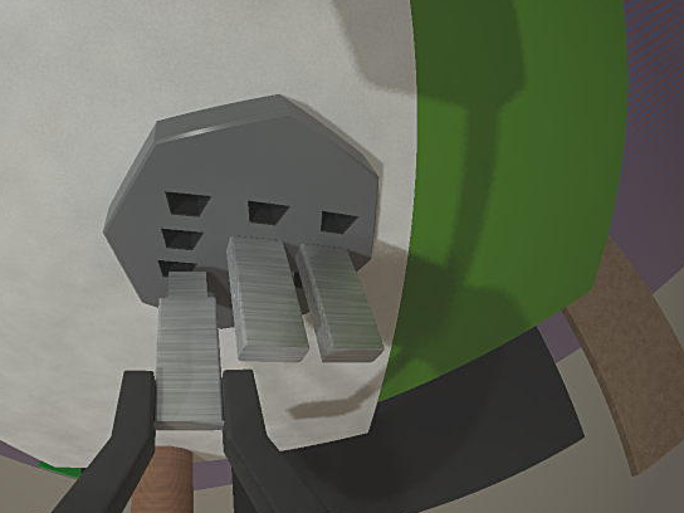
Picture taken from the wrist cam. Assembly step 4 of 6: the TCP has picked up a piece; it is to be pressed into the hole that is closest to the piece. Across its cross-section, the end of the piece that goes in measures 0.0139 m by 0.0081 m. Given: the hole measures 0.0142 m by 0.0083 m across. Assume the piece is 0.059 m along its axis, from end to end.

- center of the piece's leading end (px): (187, 278)
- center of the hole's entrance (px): (176, 270)
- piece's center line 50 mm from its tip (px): (188, 399)
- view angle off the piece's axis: 48°
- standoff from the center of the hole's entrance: 3.3 mm
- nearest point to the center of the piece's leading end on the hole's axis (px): (176, 276)
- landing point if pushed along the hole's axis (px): (187, 272)
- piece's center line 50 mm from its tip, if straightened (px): (188, 399)

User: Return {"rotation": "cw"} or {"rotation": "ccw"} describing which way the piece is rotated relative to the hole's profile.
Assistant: {"rotation": "ccw"}

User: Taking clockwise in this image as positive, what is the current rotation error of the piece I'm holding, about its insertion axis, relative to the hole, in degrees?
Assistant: -8°

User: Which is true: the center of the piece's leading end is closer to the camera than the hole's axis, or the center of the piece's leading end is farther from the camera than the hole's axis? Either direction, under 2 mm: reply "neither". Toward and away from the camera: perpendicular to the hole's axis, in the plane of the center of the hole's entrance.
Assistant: neither
